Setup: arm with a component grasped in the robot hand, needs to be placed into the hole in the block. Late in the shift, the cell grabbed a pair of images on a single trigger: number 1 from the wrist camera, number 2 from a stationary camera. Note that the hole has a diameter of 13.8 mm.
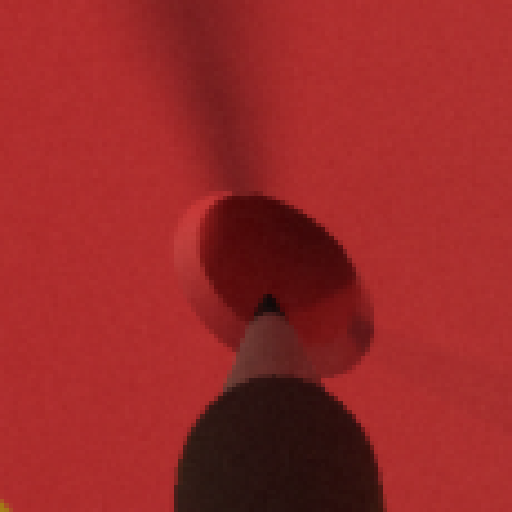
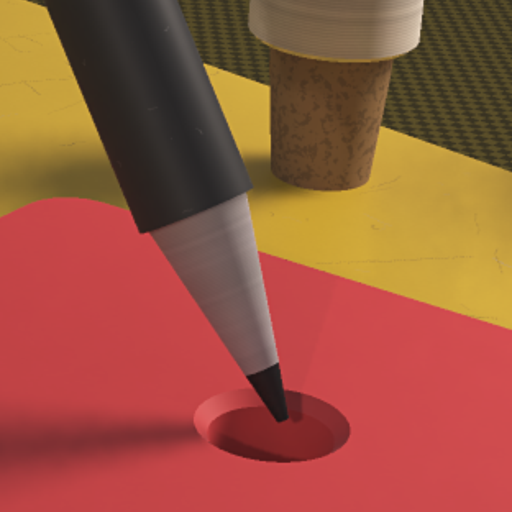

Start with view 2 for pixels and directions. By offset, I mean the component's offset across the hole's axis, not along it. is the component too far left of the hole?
no

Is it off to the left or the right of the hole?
right

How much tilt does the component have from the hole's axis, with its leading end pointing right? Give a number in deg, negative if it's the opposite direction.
27.5

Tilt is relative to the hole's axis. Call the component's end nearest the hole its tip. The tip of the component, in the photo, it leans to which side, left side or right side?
right

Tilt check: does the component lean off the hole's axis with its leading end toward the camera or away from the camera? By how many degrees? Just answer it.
Toward, 17.8°

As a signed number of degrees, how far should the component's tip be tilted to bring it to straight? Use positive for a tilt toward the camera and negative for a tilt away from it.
-17.8°
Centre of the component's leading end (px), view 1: (268, 303)
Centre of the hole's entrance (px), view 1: (271, 286)
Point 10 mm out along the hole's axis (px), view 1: (227, 406)
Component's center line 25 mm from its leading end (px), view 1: (278, 503)
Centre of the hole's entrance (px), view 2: (272, 423)
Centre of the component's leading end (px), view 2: (283, 420)
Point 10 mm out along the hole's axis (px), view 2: (279, 339)
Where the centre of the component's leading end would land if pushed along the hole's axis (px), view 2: (282, 424)
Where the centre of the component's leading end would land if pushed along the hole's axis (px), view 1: (270, 297)

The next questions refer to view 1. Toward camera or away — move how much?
1.1 mm toward the camera.
